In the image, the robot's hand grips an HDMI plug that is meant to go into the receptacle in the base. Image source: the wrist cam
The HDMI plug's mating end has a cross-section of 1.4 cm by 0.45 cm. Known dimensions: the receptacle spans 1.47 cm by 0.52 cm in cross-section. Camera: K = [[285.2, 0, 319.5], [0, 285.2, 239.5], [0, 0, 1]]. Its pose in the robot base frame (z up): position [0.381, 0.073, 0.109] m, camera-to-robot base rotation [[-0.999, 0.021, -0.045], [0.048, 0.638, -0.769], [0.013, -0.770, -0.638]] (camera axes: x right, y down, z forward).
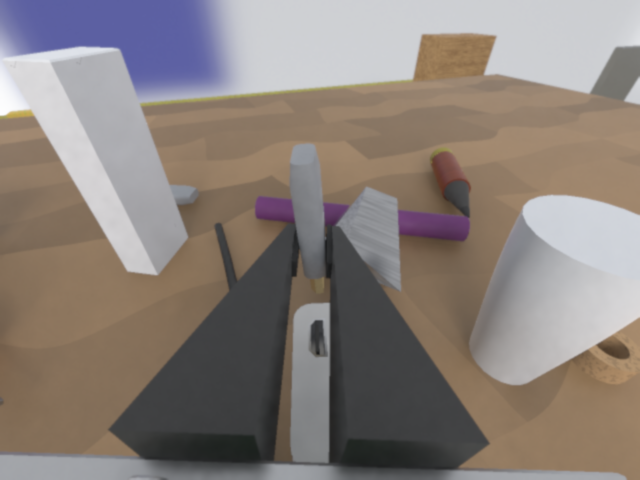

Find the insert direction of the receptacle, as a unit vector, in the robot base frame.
[0.00, 0.00, -1.00]
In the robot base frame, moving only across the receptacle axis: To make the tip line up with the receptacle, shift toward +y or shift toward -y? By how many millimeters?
+y, 12.4 mm
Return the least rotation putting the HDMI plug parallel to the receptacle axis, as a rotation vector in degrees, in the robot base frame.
[0, -5, 0]
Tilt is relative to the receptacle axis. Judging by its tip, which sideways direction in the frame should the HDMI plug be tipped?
Left
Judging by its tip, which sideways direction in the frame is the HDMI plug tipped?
Right
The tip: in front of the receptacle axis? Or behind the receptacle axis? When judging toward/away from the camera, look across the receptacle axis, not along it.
behind
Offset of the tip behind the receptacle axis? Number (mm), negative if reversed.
12.5
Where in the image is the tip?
[317, 279]
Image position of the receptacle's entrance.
[317, 336]
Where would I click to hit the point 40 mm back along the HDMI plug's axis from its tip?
[306, 184]
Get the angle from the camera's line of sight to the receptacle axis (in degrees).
31.6°
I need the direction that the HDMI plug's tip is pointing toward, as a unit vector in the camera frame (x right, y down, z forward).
[0.07, 0.76, 0.64]
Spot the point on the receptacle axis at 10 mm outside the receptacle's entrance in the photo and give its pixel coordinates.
[317, 321]
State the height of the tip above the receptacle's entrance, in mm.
18.7 mm
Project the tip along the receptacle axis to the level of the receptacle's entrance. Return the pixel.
[317, 309]
